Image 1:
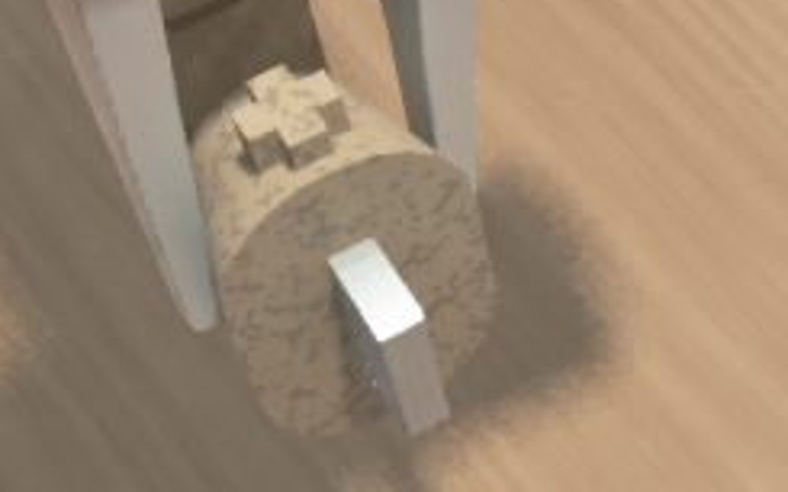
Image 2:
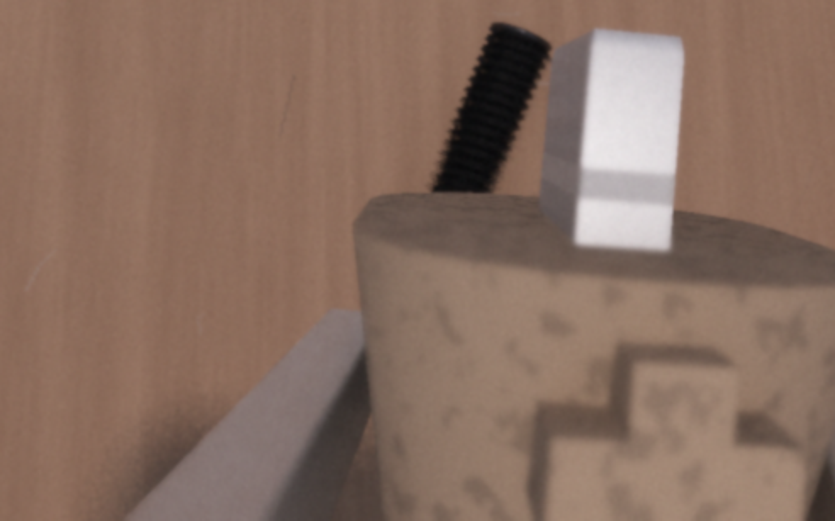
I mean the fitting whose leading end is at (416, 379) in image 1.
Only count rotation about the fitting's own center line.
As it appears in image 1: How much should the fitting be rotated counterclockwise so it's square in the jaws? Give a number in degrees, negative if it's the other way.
-9
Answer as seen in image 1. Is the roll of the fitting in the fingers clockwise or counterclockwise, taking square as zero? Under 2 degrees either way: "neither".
counterclockwise
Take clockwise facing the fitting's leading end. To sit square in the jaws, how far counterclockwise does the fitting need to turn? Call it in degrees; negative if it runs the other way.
-9
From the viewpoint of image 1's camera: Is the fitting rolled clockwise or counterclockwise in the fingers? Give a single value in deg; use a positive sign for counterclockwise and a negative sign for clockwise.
9
